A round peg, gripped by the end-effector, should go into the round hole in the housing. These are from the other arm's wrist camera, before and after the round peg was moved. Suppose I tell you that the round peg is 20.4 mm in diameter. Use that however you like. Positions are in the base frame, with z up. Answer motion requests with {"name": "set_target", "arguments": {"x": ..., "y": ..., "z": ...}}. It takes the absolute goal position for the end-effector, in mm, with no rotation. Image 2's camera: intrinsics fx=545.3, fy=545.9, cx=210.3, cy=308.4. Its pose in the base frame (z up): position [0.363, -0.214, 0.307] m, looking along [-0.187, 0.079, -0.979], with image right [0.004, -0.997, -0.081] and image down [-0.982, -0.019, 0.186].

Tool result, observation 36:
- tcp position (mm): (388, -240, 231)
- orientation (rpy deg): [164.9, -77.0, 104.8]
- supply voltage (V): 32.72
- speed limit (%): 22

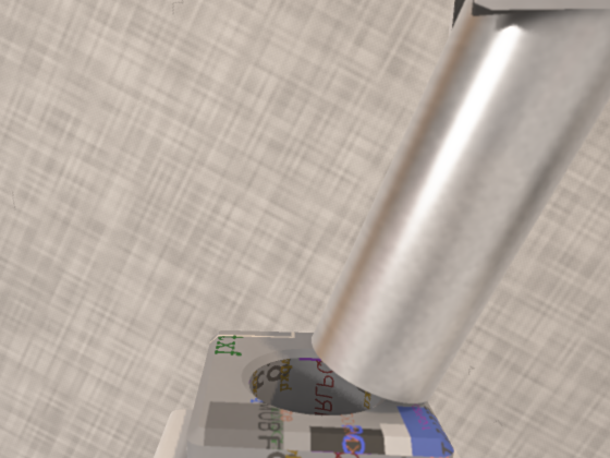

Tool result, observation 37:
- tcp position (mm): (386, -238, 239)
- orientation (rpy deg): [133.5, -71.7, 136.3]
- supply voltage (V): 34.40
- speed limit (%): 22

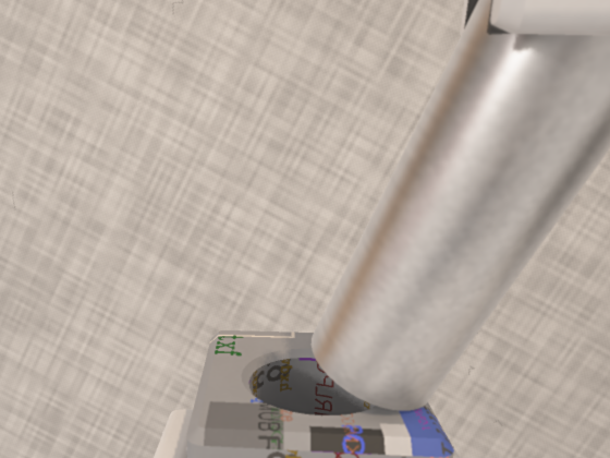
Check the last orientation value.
[133.5, -71.7, 136.3]
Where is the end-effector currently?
(386, -238, 239)
